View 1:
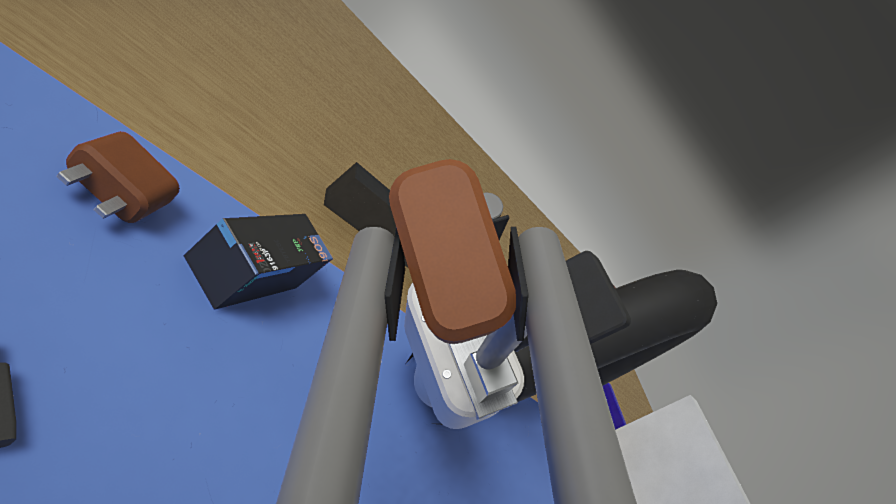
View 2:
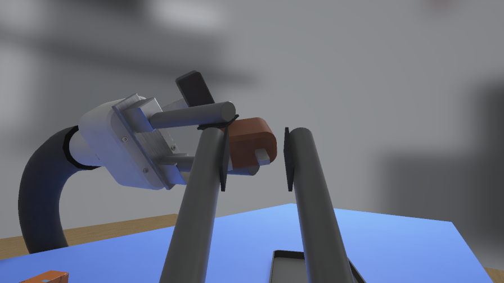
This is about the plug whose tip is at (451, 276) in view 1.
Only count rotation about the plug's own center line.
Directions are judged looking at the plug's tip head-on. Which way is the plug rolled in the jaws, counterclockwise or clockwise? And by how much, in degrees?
Clockwise, 17 degrees
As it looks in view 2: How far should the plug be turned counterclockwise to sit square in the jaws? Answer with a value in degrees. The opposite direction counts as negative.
17
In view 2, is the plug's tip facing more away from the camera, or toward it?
Toward
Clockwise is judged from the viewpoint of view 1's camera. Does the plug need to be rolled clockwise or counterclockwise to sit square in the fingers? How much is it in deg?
Clockwise, 17 degrees
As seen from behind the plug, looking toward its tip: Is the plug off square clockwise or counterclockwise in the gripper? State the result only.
Counterclockwise
